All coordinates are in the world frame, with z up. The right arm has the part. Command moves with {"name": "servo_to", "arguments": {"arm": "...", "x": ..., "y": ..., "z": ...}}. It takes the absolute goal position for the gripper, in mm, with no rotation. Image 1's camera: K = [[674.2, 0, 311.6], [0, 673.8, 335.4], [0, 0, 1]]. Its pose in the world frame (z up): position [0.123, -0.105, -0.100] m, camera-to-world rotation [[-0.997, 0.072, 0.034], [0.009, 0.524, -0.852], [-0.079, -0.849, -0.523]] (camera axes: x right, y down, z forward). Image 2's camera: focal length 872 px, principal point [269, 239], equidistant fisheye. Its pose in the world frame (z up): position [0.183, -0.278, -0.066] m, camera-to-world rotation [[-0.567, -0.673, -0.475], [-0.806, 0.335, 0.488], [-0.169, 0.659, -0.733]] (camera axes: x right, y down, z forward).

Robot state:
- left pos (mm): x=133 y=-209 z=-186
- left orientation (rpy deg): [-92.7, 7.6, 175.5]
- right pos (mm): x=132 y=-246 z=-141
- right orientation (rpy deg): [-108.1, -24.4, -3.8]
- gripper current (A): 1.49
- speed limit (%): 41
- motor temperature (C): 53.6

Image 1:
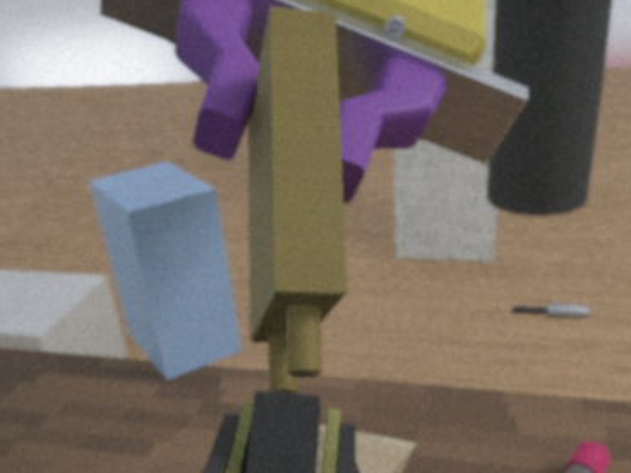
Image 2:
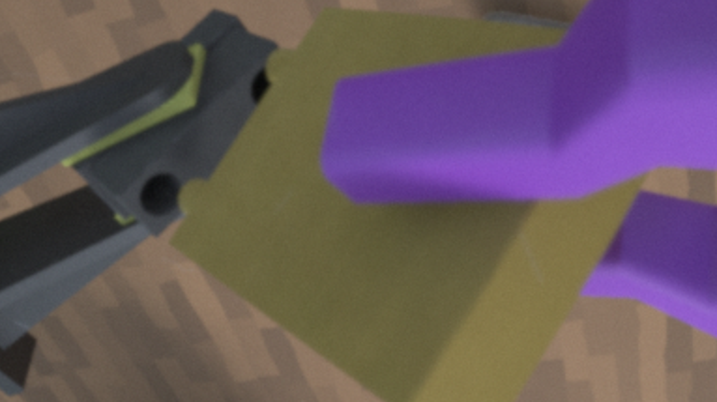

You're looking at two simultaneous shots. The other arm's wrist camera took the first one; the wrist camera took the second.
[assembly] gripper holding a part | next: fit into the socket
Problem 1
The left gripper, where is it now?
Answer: x=133 y=-209 z=-186

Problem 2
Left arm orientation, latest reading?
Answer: [-92.7, 7.6, 175.5]
